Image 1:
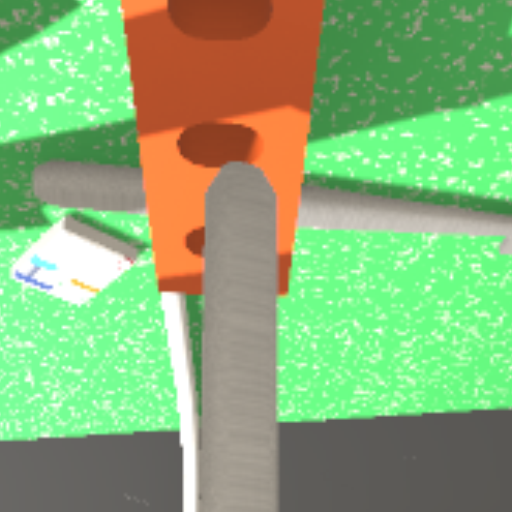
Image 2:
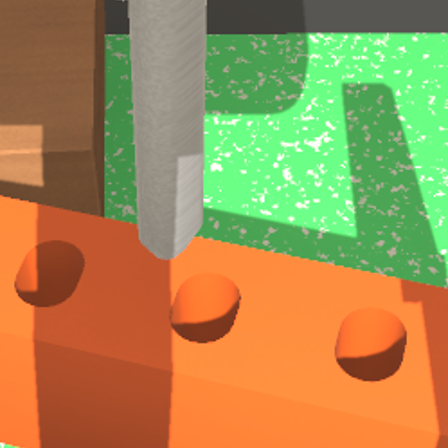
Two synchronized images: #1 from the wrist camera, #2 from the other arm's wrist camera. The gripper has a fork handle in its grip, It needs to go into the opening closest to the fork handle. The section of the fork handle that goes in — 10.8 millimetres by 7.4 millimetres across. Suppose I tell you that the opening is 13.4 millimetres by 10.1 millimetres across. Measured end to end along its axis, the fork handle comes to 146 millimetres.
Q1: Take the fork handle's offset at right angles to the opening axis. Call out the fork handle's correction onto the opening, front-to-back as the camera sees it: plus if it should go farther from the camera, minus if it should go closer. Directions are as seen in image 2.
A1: -5.3 mm

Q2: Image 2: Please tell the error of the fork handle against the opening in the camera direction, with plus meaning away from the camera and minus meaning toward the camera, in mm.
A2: +5.3 mm

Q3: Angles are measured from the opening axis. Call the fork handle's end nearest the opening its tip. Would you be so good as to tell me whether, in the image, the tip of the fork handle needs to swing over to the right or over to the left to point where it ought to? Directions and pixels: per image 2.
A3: It needs to swing 1.7° over to the right.

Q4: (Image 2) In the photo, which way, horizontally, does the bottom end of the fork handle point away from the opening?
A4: Left

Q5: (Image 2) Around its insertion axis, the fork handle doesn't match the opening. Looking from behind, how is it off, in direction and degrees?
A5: Clockwise by 22.3°

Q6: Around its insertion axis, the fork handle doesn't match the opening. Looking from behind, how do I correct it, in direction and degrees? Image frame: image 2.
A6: Counter-clockwise by 22.3°

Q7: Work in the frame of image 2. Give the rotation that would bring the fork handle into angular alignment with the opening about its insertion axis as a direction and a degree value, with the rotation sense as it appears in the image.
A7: anticlockwise 22.3 deg

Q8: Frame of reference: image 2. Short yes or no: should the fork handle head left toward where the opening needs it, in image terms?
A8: No

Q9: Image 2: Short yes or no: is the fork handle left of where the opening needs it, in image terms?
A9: Yes
